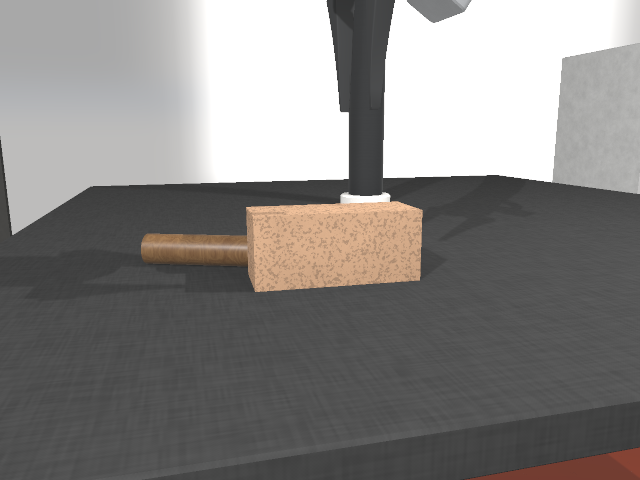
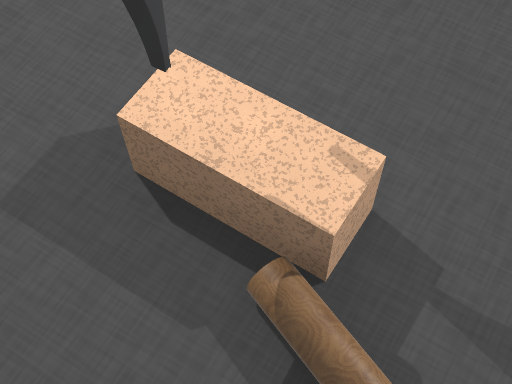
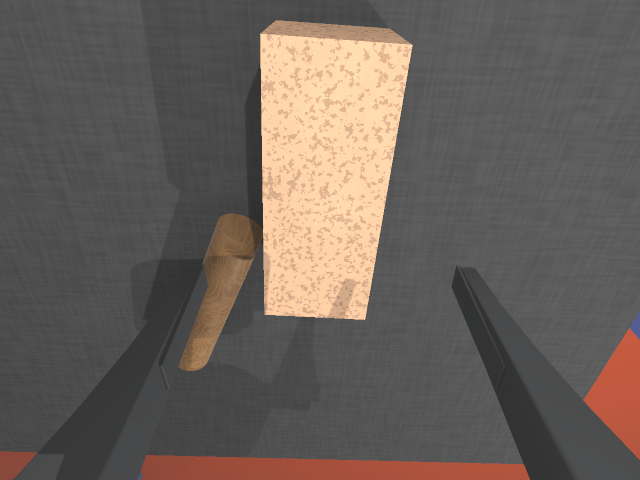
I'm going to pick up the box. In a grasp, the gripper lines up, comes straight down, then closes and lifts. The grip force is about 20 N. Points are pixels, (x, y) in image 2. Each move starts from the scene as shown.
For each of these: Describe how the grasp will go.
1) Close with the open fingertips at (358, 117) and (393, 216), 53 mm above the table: It slips out as the fingers close.
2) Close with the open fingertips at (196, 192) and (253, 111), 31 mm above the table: It's held firmly, and lifts cleanly.
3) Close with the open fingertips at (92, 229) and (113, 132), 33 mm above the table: The fingers miss it, and close on air.
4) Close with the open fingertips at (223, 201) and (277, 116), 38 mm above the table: It's held firmly, and lifts cleanly.
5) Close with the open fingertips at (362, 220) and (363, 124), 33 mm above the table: A finger hits the box on the way in.
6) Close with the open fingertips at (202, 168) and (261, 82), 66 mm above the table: The fingers miss it, and close on air.
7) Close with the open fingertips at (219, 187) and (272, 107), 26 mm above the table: A finger hits the box on the way in.
